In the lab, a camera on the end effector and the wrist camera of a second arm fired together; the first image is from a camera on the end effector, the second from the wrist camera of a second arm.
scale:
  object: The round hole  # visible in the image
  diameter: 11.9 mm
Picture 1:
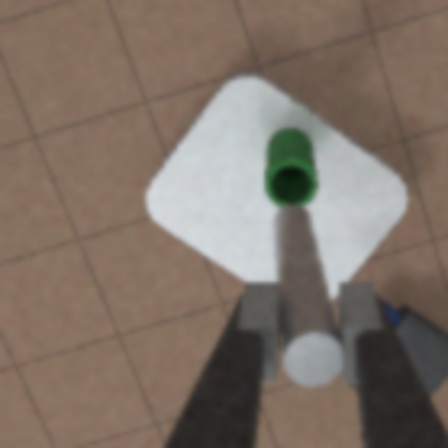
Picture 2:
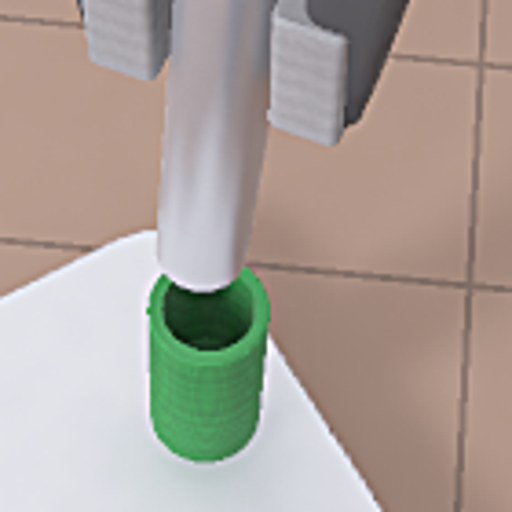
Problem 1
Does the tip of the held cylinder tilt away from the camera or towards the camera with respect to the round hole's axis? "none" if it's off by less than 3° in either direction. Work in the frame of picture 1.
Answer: none
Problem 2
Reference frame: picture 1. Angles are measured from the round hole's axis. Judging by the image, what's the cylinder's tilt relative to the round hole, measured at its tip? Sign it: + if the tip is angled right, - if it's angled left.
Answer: -3°
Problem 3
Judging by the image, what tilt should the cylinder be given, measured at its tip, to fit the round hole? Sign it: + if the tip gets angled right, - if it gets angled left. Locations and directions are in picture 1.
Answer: 3°
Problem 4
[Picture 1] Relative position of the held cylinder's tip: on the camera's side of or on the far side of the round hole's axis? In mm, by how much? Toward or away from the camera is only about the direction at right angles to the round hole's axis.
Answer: Far side, 2.9 mm
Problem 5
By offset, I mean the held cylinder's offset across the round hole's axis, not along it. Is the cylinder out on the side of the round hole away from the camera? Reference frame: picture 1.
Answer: Yes
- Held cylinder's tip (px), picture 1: (292, 223)
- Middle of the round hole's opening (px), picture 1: (291, 185)
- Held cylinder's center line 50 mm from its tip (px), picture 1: (309, 331)
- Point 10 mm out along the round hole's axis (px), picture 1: (291, 197)
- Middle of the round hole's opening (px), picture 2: (209, 308)
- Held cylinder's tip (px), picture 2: (201, 248)
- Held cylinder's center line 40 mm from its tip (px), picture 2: (224, 65)
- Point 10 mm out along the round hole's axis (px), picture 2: (210, 272)
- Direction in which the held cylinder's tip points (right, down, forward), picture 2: [-0.08, 0.35, 0.93]
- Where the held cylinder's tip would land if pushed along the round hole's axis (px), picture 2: (199, 327)
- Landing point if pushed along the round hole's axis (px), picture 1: (291, 194)
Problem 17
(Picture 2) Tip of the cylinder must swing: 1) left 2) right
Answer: 2
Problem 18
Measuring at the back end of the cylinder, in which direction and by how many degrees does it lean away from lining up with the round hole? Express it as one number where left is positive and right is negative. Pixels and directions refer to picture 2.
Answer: -2°
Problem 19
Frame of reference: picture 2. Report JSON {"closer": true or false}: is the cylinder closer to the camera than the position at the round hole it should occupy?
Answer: {"closer": true}
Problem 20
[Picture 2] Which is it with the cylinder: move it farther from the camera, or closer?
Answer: Move it farther from the camera, 2.6 mm.
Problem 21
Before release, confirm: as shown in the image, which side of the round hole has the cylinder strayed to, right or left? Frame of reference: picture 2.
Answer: Left
